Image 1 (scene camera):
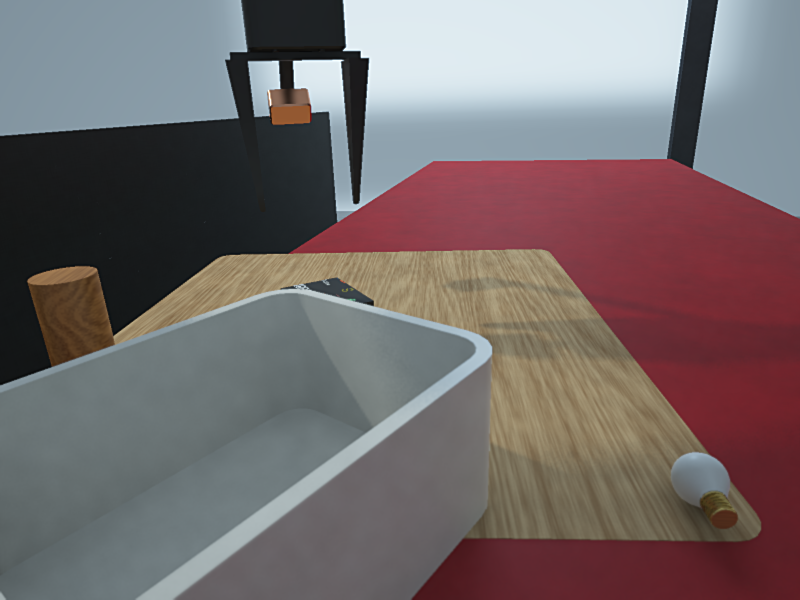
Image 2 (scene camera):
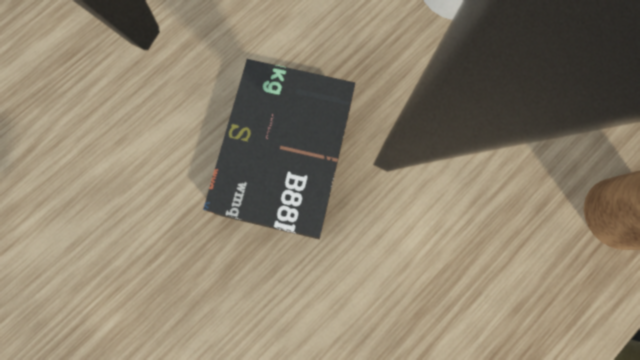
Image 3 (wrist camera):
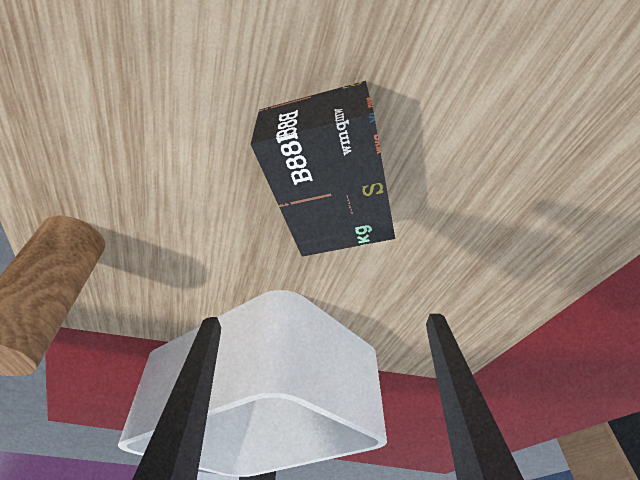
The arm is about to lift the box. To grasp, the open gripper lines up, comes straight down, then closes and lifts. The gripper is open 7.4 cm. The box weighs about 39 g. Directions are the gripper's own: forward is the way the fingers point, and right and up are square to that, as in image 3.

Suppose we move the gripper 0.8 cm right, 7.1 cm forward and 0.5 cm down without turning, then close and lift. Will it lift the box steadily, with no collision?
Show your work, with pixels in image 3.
Open fingertips: (264, 205) and (411, 202)
Their height above the table: 4.1 cm
Way in: clear.
Between the pads: nothing. They close 0.6 cm short of it.
Answer: No

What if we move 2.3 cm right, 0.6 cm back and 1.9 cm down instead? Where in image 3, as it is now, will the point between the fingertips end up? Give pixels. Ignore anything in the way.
(383, 361)

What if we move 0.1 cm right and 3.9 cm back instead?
(328, 441)
